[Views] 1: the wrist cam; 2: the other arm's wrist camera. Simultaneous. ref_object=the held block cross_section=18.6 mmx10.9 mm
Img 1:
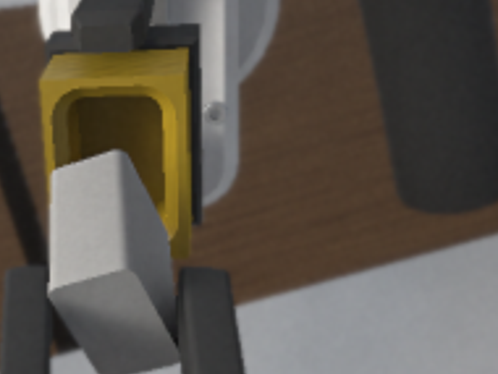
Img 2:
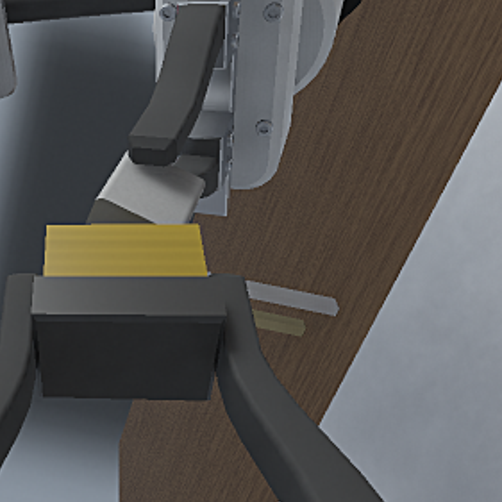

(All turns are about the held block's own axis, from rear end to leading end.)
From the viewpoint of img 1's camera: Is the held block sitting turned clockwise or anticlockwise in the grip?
anticlockwise

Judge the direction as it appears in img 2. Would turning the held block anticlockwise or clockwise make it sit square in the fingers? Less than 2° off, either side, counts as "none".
anticlockwise

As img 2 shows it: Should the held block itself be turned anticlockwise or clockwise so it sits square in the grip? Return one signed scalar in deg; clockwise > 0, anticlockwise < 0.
-23
